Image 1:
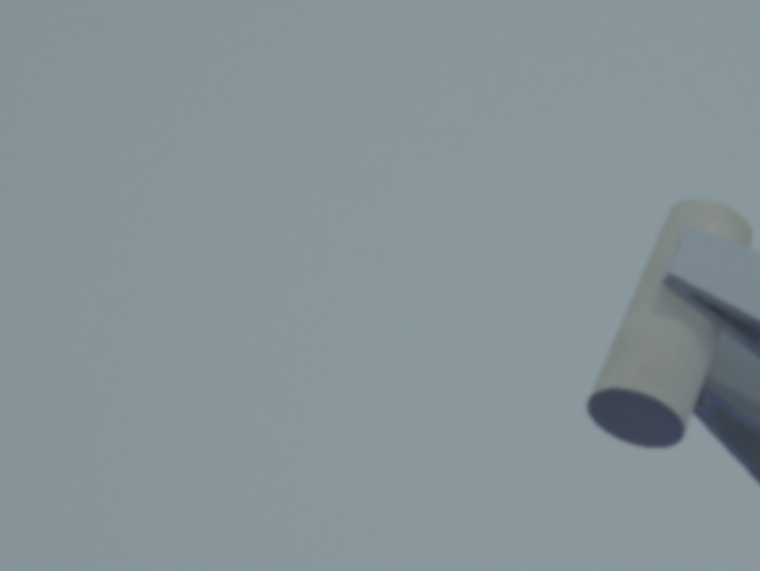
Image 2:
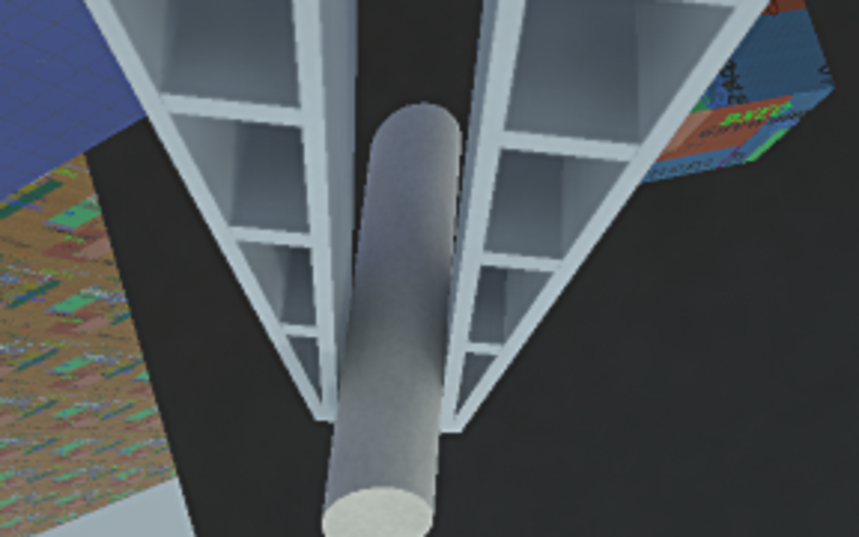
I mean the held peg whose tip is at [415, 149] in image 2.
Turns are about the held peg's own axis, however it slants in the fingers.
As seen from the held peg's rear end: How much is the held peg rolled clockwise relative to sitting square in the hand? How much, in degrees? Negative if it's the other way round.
18.1

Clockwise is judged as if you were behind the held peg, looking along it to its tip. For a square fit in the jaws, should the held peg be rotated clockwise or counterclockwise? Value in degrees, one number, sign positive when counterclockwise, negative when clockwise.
18.1

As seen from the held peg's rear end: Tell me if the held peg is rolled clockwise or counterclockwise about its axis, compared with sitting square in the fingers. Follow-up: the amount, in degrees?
18.1° clockwise

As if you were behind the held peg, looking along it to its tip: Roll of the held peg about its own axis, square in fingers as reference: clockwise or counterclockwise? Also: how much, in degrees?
18.1° clockwise

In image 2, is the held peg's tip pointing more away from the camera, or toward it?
away
